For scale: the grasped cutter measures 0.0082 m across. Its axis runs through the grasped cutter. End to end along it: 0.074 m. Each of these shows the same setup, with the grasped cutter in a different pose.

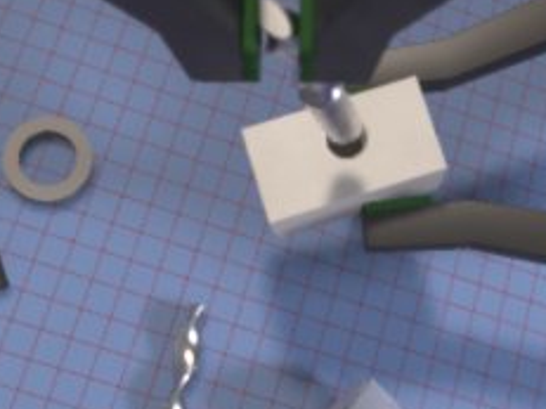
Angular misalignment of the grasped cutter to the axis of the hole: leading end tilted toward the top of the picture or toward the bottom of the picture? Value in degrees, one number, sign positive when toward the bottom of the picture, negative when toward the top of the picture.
1
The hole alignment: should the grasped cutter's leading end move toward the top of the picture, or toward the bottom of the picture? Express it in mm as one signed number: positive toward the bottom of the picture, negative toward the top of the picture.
-2
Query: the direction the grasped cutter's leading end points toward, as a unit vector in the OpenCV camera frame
[0.15, 0.26, 0.95]

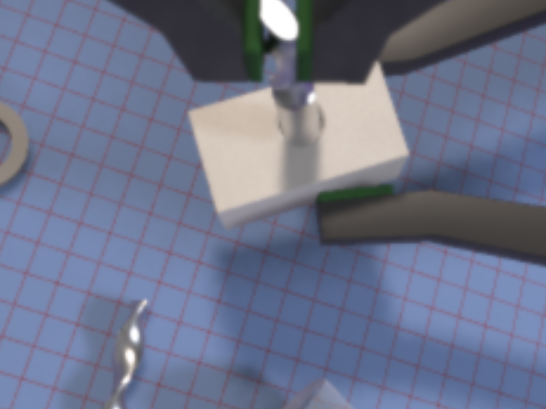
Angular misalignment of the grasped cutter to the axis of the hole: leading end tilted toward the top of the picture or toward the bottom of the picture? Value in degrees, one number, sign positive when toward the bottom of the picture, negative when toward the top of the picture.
1
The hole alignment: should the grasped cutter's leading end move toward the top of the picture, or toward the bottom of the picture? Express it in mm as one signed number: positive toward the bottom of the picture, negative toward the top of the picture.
-2
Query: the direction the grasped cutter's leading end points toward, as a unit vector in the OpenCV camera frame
[0.02, 0.27, 0.96]

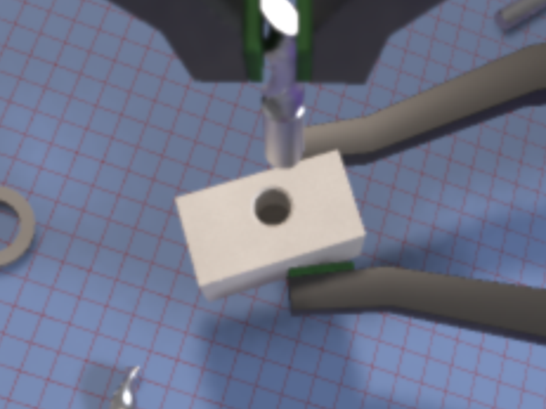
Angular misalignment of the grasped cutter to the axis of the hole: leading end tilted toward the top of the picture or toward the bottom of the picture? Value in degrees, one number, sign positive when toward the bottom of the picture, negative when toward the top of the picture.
2
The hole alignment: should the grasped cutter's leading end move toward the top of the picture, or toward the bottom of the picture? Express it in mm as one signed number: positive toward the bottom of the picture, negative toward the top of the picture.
2
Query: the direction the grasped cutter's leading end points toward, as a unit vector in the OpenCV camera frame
[-0.04, 0.35, 0.94]

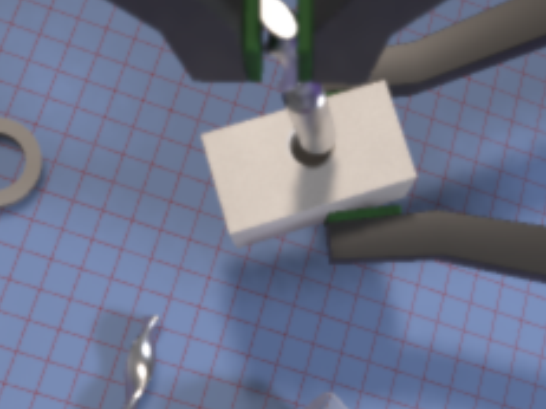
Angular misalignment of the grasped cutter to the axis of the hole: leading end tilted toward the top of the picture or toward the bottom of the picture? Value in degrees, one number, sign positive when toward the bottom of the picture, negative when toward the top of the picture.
3
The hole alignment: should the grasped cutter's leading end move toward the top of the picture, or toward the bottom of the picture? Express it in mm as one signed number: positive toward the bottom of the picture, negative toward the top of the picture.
0
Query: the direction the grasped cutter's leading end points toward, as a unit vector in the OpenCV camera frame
[0.07, 0.29, 0.95]

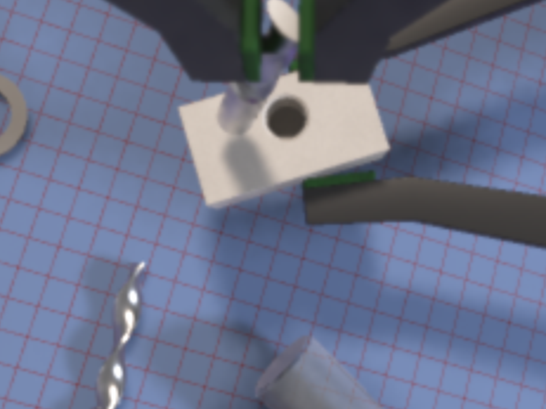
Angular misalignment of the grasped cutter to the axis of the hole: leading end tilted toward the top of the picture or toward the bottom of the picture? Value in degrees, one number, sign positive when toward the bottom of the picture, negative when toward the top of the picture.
6
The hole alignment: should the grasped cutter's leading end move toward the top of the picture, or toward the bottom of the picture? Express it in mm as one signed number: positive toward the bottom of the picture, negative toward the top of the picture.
-1
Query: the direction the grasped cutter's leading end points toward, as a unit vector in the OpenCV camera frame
[-0.20, 0.23, 0.95]

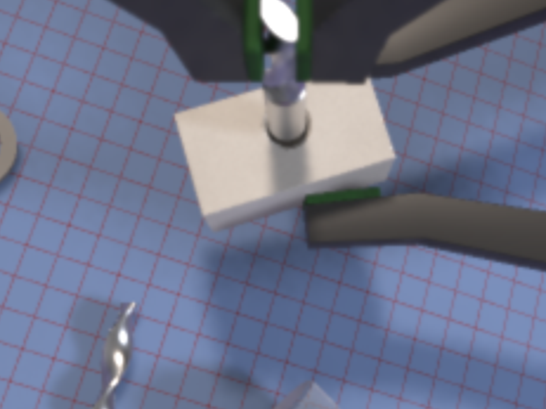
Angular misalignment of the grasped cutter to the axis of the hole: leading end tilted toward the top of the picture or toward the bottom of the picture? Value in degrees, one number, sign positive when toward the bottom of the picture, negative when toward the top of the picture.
0
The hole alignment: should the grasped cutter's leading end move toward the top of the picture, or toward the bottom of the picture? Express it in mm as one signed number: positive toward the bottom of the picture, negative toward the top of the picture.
0
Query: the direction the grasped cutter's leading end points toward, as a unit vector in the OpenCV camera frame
[-0.03, 0.25, 0.97]

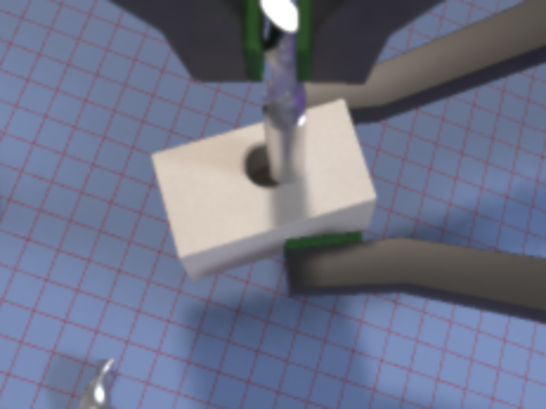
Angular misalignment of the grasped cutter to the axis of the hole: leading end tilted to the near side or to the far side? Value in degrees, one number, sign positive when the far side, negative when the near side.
-4
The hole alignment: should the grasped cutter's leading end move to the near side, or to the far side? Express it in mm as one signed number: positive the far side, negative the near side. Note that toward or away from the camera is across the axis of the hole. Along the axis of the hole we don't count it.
1
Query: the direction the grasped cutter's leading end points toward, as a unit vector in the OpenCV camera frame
[-0.03, 0.39, 0.92]

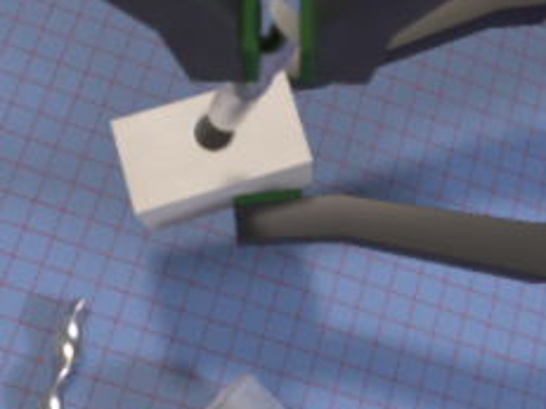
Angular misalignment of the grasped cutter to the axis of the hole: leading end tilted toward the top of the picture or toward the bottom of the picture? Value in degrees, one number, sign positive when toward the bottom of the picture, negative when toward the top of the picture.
-3
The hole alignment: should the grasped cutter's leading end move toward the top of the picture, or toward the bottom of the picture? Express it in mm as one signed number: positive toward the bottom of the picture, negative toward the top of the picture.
-2
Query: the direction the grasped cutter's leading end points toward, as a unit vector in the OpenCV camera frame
[-0.22, 0.21, 0.95]
